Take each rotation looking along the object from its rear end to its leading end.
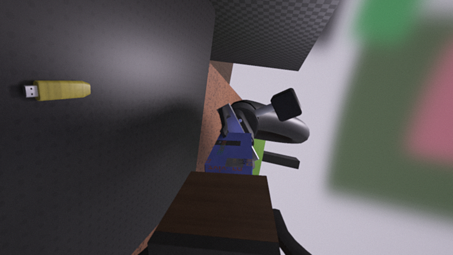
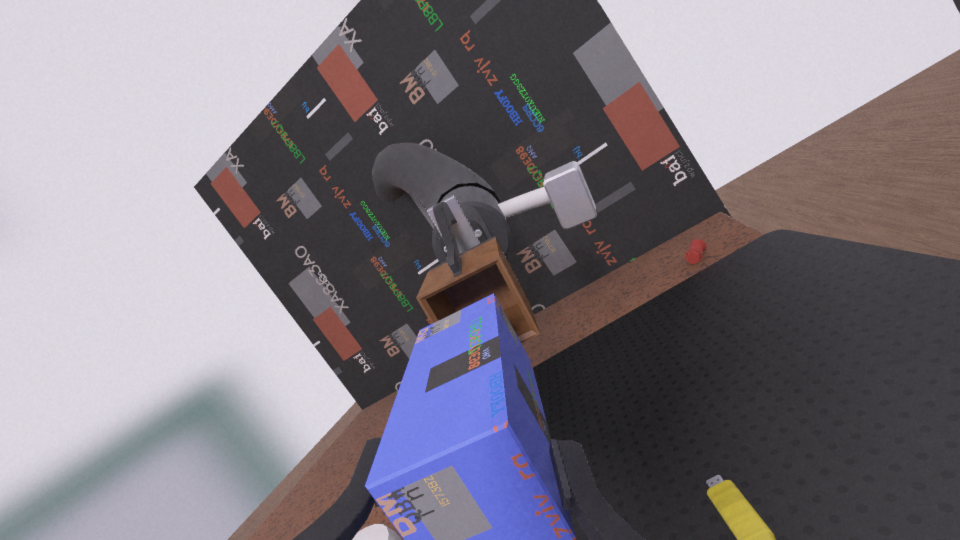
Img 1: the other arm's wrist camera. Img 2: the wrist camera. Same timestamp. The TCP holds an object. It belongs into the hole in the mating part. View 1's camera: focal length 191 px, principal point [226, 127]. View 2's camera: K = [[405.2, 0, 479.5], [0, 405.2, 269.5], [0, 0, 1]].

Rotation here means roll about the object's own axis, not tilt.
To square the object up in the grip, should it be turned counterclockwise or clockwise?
clockwise
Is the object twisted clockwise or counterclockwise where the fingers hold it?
counterclockwise
